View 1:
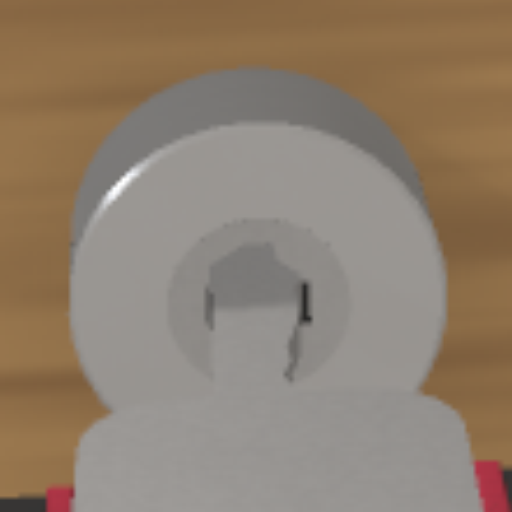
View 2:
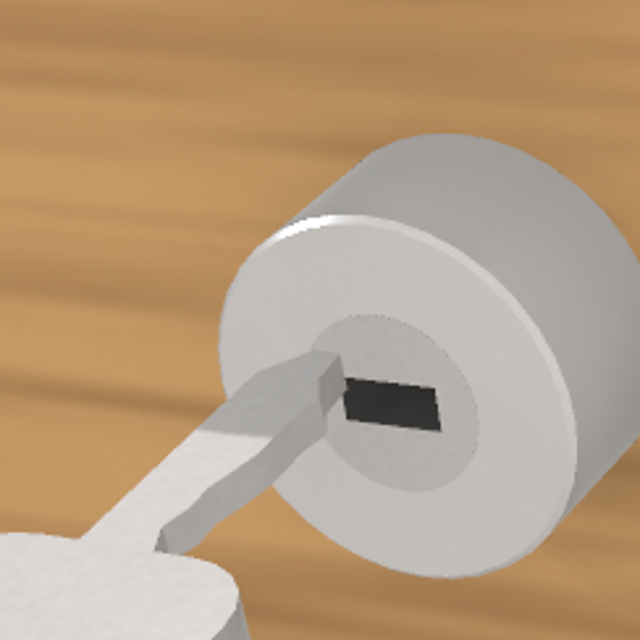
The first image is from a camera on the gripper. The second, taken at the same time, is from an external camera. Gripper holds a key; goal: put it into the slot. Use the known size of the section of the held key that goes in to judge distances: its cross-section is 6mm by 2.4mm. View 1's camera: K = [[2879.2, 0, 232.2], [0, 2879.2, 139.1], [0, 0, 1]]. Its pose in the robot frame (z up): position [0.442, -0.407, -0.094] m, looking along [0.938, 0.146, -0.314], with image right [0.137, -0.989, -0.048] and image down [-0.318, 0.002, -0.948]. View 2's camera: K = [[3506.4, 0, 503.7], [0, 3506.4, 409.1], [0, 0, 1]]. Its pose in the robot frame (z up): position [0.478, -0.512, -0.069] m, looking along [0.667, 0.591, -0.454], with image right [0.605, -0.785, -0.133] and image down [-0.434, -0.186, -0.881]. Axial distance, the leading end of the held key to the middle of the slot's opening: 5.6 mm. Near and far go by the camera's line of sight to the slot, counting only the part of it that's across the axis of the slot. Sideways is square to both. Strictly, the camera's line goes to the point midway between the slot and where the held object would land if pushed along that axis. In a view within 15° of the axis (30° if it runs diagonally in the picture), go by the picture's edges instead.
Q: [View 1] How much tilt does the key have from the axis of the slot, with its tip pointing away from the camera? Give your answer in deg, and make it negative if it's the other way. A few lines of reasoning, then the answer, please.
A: Tip at [258, 261]
30 mm back along its center line: [274, 486]
If it were straight, that would be at [284, 461]
The difference has a component of 24.0 px farther from the camera
At about 17.27 px/mm, that's 24.0 / 17.27 = 1.4 mm
Its back end leans asin(1.4 / 30) = 3° that way, so its tip points closer to the camera
Answer: -3

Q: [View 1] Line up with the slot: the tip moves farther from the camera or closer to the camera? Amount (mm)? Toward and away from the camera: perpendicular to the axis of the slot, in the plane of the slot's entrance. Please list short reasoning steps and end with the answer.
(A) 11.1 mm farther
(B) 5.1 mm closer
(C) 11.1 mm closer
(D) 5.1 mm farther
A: View 1: tip at [258, 261], slot at [258, 305]
View 2: tip at [330, 369], slot at [390, 403]
Let g be the gap along the axis, d the offset away from view 1's camera, and s the offset to the right in view 1
s ≈ 0.3 mm
In view 1 it looks -2.7 mm out along the axis: 0.37 g + 0.93 d = -2.7
In view 2 it looks 1.2 mm out along the axis: 0.67 g + 0.46 d - 0.59 s = 1.2
Solving: g = 5.6 mm, d = -5.1 mm
Answer: D

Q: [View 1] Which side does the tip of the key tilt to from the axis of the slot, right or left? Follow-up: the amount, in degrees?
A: right, 1 degree

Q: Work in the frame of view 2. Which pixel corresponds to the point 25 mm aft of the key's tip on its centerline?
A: [92, 600]

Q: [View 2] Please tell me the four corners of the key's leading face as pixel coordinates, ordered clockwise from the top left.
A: [313, 350], [339, 353], [347, 388], [321, 385]

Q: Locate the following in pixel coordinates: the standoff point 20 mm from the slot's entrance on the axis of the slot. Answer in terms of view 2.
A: [217, 567]

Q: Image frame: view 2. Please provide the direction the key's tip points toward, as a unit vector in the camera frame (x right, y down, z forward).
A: [0.47, -0.50, 0.73]

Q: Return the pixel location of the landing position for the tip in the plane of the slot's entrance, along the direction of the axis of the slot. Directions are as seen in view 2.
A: [376, 327]

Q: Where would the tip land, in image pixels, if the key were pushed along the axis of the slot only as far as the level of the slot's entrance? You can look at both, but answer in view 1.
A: [254, 230]
